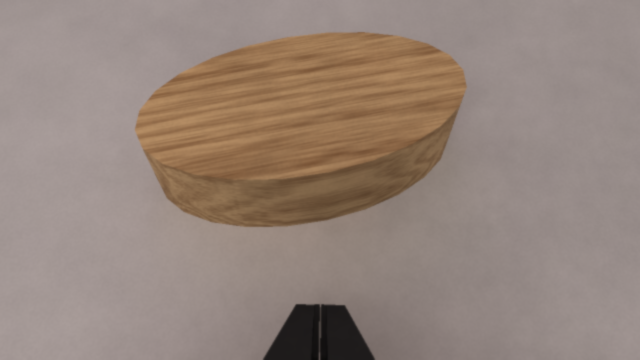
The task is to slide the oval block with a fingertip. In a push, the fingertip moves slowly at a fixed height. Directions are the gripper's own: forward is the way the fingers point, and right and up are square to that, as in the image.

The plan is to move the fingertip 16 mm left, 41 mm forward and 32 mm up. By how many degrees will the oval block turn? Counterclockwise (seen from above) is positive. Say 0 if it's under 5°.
-19
